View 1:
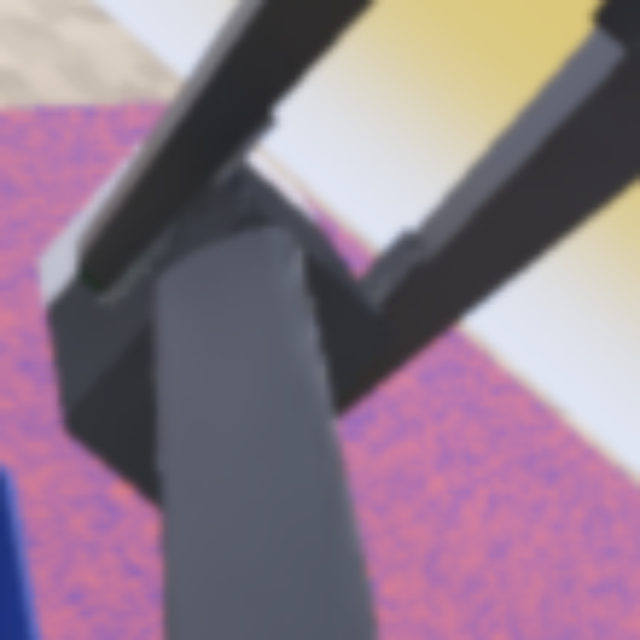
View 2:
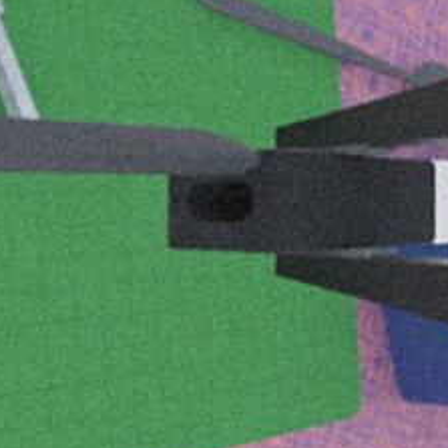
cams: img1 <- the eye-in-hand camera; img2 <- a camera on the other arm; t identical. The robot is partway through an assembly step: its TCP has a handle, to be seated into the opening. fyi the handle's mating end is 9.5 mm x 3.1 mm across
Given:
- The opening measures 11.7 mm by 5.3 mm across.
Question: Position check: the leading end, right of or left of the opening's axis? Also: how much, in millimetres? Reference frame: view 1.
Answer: left, 0.5 mm
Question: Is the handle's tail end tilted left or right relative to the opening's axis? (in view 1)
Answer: left
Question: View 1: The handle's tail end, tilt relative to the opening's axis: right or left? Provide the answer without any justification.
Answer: left
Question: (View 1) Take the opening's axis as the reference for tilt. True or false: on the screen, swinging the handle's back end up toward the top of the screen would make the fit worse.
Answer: False
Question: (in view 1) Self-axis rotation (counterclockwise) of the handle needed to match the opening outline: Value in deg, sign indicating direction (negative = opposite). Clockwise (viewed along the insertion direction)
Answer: +24
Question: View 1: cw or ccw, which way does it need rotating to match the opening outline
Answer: ccw
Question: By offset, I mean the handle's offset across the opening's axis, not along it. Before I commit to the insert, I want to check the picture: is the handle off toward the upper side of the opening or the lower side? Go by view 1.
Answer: It's off toward the upper side in the picture.
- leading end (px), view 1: [223, 256]
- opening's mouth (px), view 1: [227, 378]
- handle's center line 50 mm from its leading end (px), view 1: [257, 532]
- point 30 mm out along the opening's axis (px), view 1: [276, 502]
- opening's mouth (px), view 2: [219, 201]
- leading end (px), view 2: [244, 153]
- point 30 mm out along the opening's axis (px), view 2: [5, 201]
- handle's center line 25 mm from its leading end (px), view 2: [57, 145]
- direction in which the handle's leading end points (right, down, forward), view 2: [0.70, -0.01, 0.72]
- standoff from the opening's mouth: 1.6 mm
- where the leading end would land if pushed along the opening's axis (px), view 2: [253, 153]
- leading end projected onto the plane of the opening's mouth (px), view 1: [221, 251]
